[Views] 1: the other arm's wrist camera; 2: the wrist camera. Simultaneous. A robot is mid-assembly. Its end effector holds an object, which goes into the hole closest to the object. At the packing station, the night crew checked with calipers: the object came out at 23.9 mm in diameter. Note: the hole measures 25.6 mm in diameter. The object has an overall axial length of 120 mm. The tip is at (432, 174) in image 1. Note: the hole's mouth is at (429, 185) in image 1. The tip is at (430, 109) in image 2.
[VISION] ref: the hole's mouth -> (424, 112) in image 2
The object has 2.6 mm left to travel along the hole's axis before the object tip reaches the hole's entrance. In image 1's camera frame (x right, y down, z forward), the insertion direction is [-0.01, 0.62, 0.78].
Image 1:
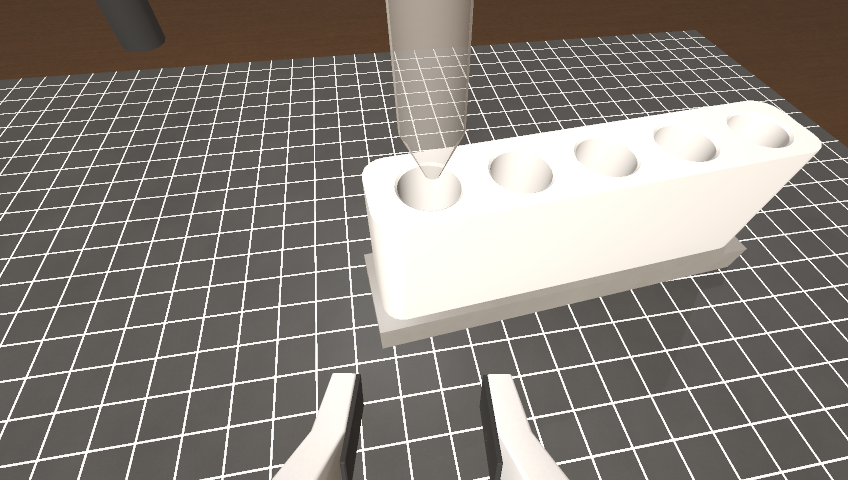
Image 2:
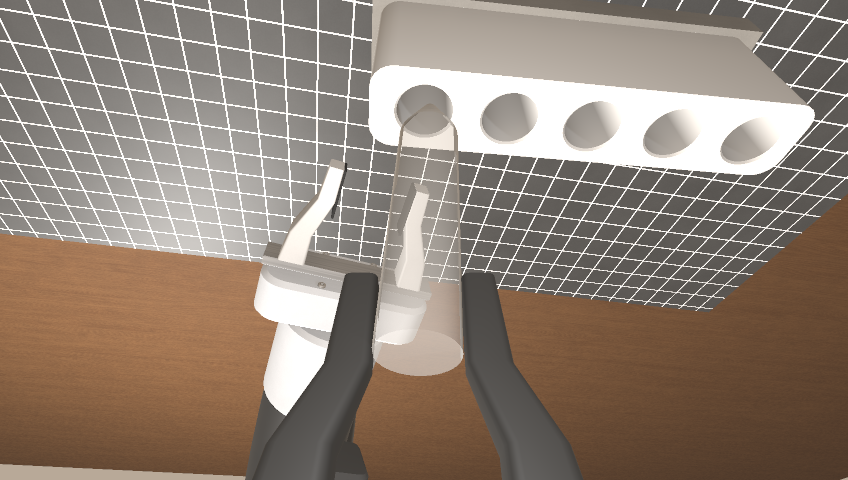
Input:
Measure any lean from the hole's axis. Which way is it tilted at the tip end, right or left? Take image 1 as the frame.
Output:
right
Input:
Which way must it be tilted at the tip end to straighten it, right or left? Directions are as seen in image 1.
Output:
left
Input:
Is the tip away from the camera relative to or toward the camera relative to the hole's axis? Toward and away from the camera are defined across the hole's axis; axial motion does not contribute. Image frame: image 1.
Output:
Away
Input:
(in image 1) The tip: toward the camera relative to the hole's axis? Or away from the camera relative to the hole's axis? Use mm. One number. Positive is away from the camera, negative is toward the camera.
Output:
3.5
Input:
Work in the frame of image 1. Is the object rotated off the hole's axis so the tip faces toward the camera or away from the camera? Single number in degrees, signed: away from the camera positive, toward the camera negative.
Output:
0
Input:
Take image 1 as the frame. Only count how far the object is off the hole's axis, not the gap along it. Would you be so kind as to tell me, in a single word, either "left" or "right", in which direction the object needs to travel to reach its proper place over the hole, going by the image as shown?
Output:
left
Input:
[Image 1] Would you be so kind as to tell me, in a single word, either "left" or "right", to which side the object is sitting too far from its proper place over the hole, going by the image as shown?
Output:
right
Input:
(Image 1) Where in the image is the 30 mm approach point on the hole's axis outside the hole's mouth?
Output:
(431, 120)
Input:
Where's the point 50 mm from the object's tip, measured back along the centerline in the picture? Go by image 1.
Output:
(430, 46)
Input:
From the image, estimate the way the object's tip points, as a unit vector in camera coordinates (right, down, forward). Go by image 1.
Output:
[0.03, 0.63, 0.78]
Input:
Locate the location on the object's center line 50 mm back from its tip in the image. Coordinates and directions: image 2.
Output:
(426, 181)
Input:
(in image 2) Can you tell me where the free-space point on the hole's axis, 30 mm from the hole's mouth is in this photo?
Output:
(424, 152)
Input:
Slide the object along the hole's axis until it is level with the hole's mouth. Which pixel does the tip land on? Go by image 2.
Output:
(430, 106)
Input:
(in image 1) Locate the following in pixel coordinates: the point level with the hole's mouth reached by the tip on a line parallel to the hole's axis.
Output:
(432, 179)
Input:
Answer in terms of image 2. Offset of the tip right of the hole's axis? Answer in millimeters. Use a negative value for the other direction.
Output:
2.4
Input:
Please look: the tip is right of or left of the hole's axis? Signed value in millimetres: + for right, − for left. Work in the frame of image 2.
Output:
2.4
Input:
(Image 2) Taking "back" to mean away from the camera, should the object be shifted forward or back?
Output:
back
